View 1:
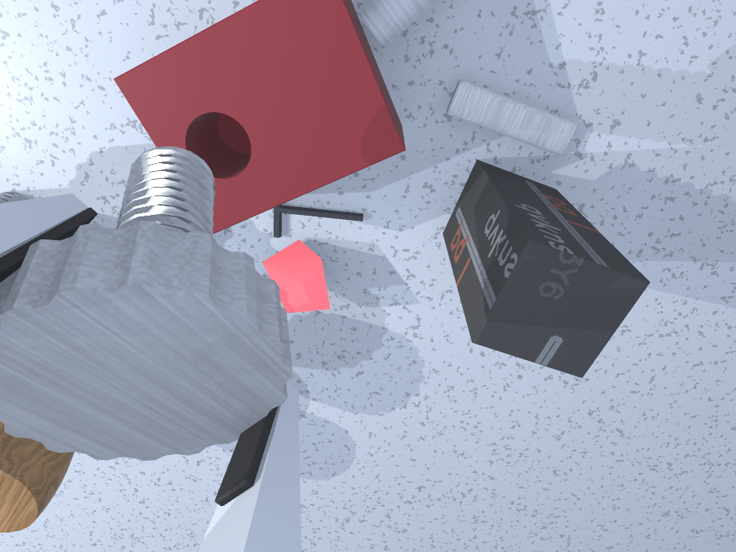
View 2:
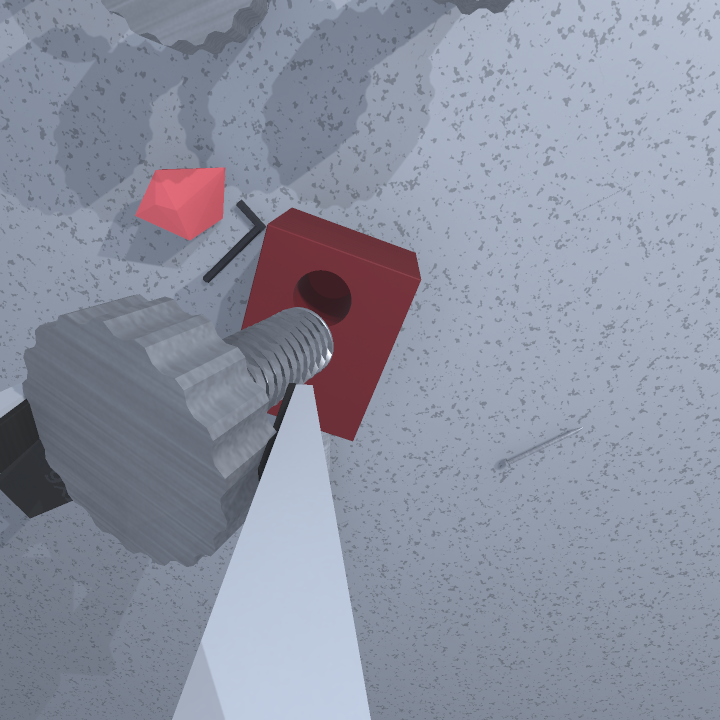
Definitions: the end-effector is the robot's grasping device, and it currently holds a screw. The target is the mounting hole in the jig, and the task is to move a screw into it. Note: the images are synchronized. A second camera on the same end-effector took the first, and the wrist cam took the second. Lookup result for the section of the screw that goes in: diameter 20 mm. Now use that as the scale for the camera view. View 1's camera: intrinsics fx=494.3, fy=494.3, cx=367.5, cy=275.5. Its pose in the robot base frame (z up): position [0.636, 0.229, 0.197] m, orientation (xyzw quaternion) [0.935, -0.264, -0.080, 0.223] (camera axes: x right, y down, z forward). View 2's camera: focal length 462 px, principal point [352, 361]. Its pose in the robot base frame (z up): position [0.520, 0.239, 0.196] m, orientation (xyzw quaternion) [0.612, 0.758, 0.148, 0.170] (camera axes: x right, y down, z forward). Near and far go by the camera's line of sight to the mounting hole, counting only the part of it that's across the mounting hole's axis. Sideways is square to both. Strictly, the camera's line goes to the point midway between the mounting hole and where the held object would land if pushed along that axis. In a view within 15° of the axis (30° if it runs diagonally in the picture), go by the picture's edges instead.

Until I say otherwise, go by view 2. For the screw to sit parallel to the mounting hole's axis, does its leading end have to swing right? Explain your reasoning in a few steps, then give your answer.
Leading end at [304, 340]
50 mm back along its center line: [165, 421]
If it were straight, that would be at [257, 447]
The difference has a component of 97.4 px left
At about 5.48 px/mm, that's 97.4 / 5.48 = 17.8 mm
Its back end leans asin(17.8 / 50) = 21° that way, so its leading end points right
Answer: No
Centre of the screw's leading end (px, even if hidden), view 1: [174, 179]
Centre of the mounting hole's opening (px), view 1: [218, 146]
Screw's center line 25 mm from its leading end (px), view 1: [164, 245]
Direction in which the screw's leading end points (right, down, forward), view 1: [-0.19, -0.70, 0.69]
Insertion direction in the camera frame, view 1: [0.03, -0.46, 0.89]
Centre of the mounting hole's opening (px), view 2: [322, 299]
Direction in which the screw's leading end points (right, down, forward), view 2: [0.44, -0.35, 0.83]
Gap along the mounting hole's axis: 36.6 mm
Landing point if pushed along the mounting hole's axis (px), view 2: [322, 299]
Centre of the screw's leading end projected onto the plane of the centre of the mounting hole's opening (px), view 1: [218, 146]
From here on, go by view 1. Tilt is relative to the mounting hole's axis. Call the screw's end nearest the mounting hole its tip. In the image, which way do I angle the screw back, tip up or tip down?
Tip down
